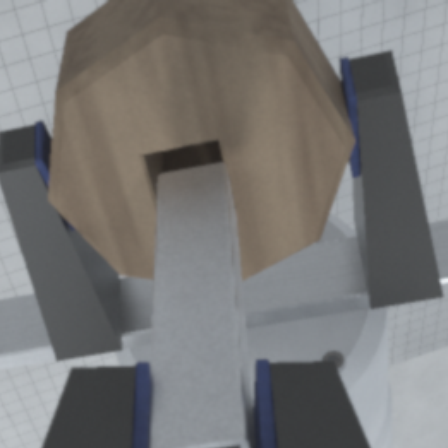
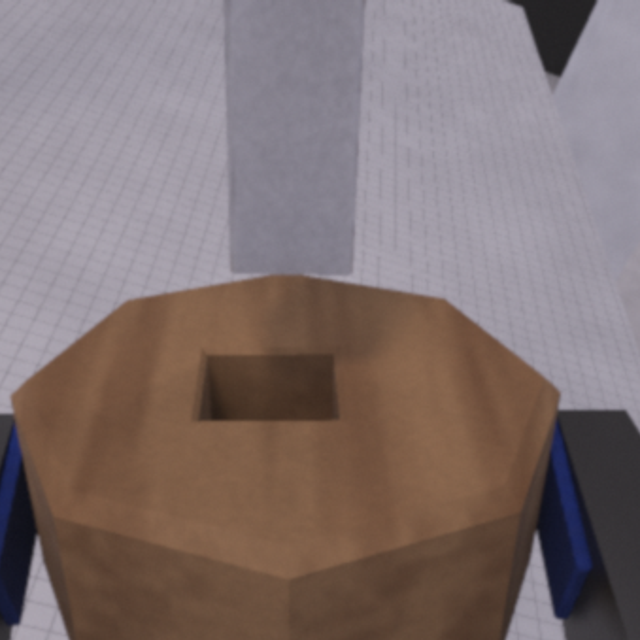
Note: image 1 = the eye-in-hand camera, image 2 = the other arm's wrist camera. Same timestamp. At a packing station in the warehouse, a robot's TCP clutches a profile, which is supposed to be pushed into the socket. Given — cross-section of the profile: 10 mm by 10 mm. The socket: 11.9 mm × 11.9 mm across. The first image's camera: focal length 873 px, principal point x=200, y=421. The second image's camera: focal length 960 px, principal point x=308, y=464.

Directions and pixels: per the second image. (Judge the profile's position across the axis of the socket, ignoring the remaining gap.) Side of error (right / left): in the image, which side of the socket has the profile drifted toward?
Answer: Right
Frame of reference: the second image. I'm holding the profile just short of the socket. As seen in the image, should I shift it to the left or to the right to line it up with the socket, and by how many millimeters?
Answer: To the left, 2.0 mm
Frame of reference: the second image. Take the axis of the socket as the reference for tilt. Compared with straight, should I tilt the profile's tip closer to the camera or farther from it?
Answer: Farther from the camera.
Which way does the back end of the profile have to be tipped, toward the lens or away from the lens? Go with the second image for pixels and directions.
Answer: Toward the lens
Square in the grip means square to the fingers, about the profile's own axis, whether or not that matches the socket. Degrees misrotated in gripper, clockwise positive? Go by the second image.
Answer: -10°
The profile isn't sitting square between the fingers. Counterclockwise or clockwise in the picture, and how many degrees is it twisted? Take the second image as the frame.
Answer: Counterclockwise, 10°
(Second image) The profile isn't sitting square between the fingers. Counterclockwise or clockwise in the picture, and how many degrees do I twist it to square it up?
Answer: Clockwise, 10°
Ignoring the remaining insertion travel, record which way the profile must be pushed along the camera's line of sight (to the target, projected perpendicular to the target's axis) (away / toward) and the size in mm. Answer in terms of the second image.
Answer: Toward, 3.5 mm
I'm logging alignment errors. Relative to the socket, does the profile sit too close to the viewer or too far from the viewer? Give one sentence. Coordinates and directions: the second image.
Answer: It sits too far from the viewer.
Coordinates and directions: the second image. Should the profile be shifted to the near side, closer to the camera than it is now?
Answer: Yes
